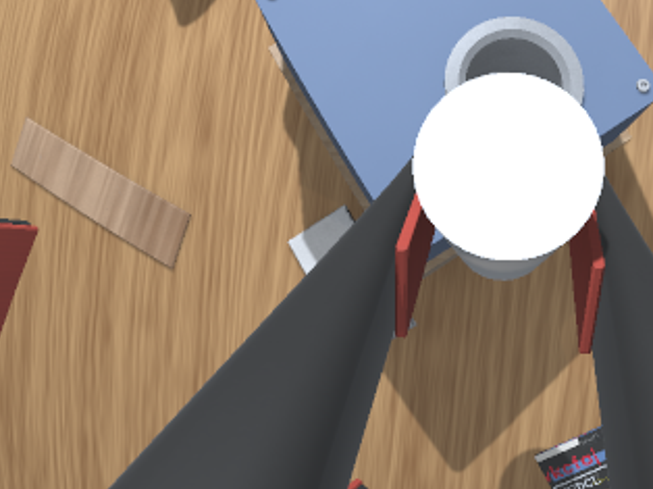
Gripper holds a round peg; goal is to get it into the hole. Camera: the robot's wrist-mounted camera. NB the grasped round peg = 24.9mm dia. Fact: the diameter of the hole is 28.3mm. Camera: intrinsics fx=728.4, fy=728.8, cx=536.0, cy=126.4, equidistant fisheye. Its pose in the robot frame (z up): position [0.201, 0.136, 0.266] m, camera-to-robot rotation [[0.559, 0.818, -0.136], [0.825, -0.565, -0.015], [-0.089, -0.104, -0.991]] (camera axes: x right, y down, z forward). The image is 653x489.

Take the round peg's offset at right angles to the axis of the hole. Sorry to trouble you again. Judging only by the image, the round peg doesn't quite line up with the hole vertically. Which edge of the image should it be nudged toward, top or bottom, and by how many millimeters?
Top, 44.7 mm

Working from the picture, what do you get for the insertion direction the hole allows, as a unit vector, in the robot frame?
[0.00, -0.29, -0.96]

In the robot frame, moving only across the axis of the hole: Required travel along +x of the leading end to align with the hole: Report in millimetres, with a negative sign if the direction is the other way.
-34.3

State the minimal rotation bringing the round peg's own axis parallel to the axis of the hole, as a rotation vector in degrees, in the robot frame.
[-6, 2, -1]

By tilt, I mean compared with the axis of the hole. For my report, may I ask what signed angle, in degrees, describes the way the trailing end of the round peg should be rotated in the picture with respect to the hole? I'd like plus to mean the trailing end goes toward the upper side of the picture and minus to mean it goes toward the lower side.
+2°

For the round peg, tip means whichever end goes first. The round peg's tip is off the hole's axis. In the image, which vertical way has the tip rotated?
Up

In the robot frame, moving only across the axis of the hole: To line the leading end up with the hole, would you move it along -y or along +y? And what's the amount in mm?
+y, 27.8 mm
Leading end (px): (502, 231)
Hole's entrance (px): (515, 81)
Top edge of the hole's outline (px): (515, 35)
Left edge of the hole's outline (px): (465, 78)
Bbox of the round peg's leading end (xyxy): [453, 182, 551, 280]
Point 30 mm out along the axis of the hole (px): (530, 41)
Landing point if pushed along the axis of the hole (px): (497, 237)
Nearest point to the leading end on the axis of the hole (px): (521, 64)
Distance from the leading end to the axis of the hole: 44.9 mm
